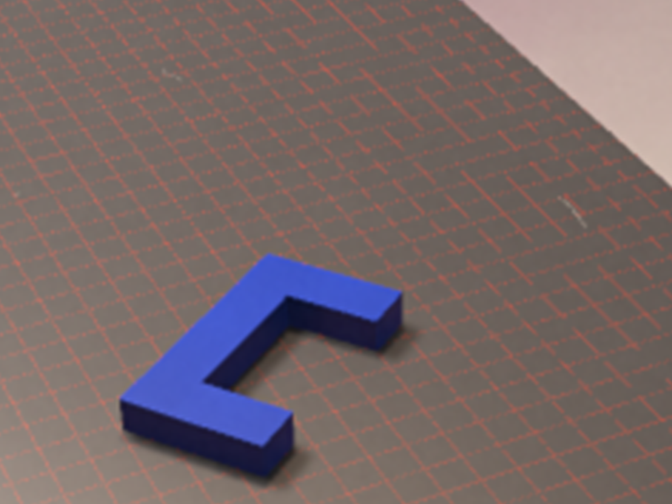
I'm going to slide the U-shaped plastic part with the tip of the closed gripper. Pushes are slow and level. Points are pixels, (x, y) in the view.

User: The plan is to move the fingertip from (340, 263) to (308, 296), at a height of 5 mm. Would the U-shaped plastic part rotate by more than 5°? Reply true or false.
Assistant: false
